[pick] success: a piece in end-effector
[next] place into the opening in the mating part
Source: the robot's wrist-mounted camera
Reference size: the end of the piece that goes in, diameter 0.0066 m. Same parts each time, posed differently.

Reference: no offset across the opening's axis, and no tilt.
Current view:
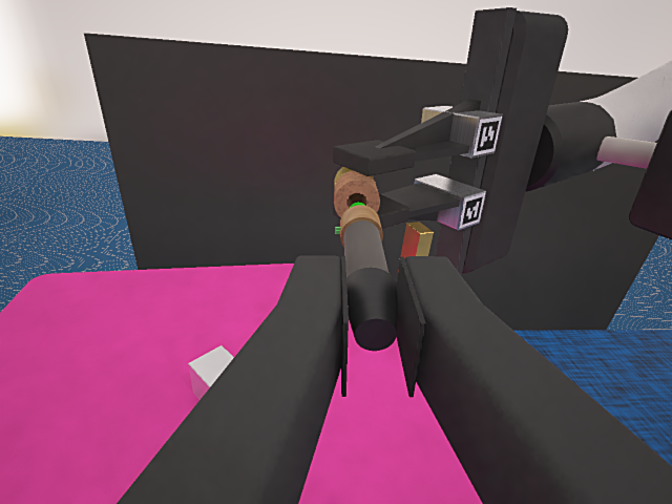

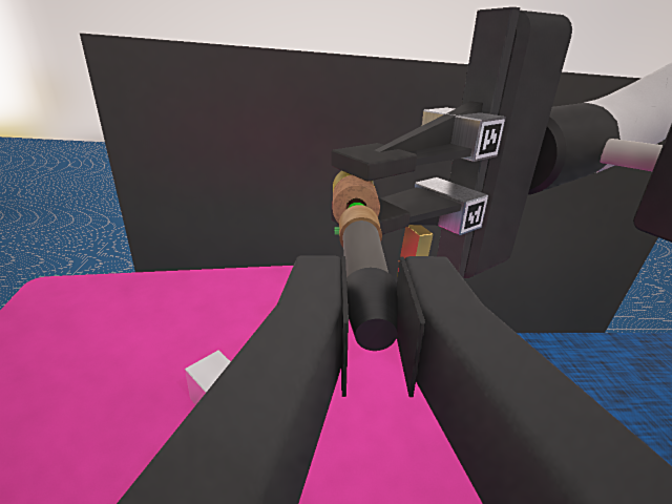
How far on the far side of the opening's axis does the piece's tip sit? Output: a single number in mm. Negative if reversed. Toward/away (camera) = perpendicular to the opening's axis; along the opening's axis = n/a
0
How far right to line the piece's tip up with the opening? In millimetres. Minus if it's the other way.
0
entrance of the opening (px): [356, 208]

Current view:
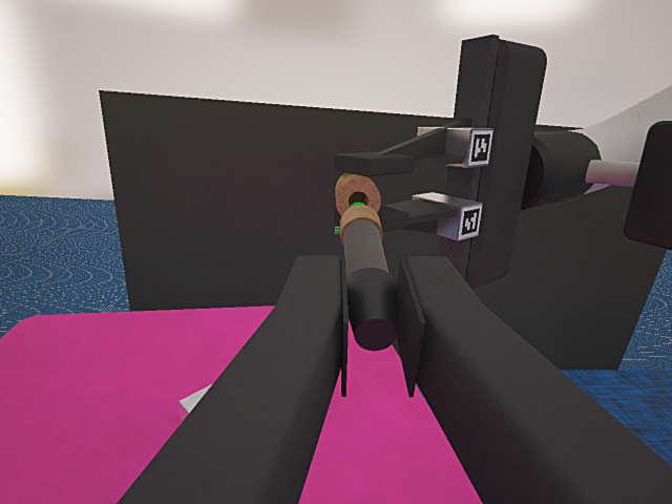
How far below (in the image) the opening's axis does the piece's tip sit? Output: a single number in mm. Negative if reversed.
1
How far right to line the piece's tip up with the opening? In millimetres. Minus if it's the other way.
1
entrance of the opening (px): [358, 201]

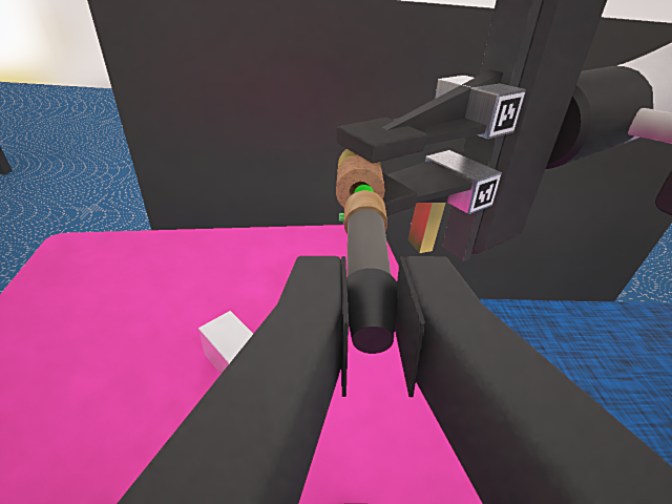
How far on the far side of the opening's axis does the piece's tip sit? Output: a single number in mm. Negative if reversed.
-1
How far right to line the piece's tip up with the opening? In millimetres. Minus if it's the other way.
-1
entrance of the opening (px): [360, 191]

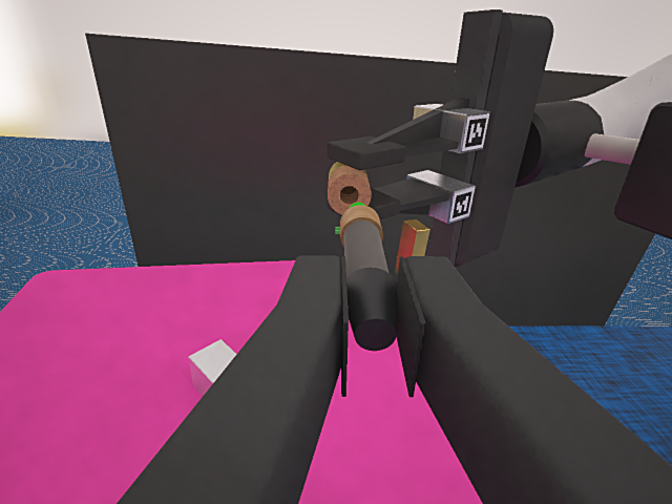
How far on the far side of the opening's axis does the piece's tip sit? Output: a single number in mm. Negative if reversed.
0
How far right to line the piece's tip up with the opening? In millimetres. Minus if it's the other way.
-3
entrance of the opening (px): [349, 195]

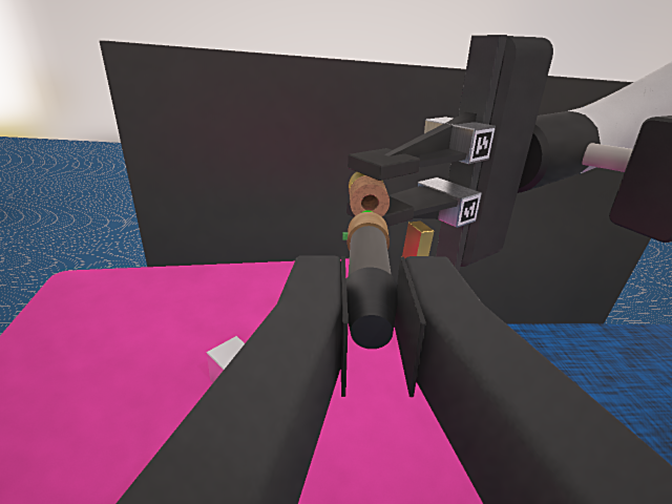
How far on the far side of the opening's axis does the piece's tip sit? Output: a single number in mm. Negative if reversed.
-6
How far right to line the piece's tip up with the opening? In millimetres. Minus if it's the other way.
2
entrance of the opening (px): [369, 203]
